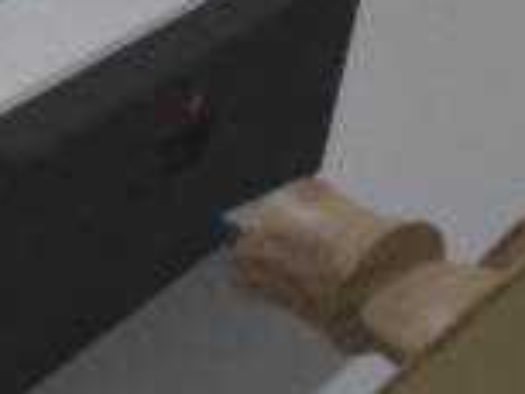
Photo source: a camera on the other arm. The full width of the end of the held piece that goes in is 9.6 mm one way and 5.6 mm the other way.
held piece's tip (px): [247, 222]

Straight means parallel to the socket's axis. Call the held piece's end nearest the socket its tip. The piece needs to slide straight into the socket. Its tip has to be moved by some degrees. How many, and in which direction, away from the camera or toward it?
14 degrees, toward the camera.

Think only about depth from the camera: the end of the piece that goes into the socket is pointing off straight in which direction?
Away from the camera

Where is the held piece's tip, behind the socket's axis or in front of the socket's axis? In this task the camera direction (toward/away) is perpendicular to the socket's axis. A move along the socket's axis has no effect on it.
behind
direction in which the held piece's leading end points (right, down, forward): [-0.59, -0.36, 0.72]
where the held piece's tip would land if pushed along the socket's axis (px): [179, 187]

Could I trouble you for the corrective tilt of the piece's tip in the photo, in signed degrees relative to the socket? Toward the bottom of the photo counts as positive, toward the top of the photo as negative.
-2°

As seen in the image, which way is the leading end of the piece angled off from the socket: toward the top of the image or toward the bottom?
bottom
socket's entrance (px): [185, 151]

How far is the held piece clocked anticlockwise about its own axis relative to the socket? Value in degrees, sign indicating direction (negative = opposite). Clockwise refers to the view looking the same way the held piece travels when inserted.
-2
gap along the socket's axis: 8.8 mm
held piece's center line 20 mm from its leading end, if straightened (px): [421, 313]
